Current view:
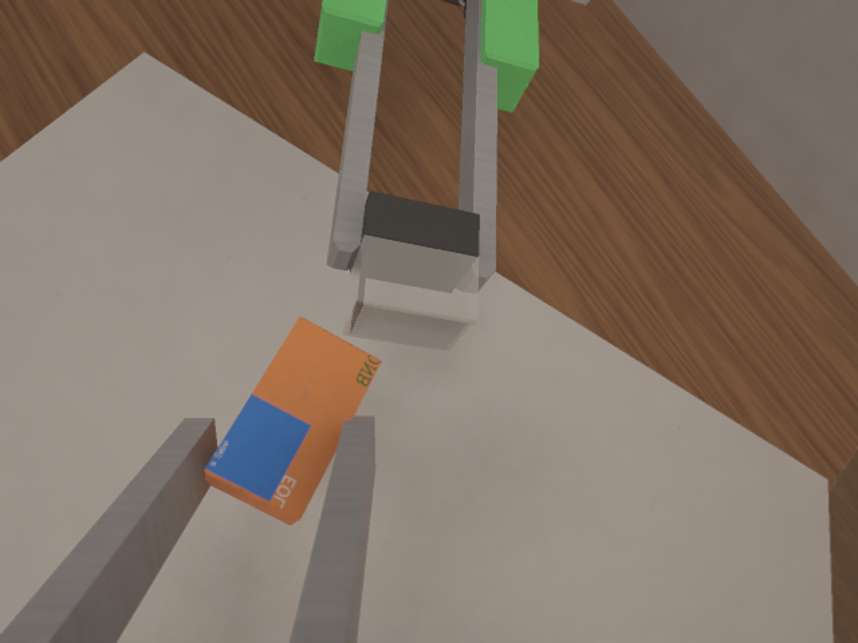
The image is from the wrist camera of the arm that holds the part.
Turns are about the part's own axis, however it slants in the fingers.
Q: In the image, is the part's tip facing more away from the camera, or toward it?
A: Away
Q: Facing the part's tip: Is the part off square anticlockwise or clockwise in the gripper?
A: Anticlockwise
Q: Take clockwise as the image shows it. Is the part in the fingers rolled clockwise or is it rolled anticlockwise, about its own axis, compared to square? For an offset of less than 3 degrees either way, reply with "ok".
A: Clockwise
